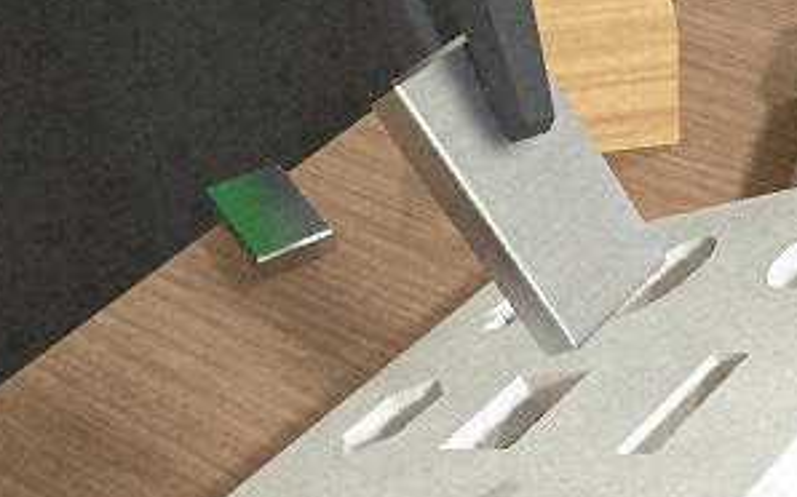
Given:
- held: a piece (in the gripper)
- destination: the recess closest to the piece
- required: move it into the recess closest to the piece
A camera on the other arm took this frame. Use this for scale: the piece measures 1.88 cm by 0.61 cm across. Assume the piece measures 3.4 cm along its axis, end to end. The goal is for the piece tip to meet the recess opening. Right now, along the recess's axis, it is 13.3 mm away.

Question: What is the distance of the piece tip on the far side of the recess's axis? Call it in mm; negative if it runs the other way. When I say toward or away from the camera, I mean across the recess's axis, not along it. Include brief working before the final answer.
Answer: Tip at (610, 309), recess at (683, 402)
Gap along the axis ≈ 13.3 mm
Pushed straight in, it lands at (664, 400)
Its miss has a component of 10.9 px to the far side
Scale that way ≈ 3.17 px/mm
Offset = 10.9 / 3.17 = 3.4 mm
Final answer: 3.4
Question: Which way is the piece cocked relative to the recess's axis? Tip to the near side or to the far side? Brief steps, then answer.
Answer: If it were straight, the piece would be seen about 73° from end-on
It's seen about 76° from end-on
Its back end leans 76 - 73 = 3° to the far side, so its tip points to the near side
Final answer: near side
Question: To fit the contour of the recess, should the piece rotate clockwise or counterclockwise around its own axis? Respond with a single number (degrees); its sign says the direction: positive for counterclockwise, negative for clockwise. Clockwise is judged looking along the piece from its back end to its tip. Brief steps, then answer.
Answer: Across its tip, its midline runs from (565, 353) to (652, 268)
Matched to the recess, that would run from (563, 353) to (654, 268)
So it's rolled about 3° counterclockwise
Final answer: -3
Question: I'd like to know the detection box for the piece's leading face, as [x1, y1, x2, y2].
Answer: [553, 264, 665, 356]
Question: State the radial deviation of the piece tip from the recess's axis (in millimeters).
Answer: 4.0 mm
